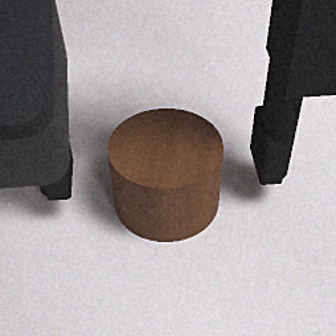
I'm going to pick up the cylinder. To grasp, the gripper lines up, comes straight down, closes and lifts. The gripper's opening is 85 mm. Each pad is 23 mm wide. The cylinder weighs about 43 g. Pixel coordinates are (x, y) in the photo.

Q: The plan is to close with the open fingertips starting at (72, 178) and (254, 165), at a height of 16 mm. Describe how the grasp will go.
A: It's held firmly, and lifts cleanly.
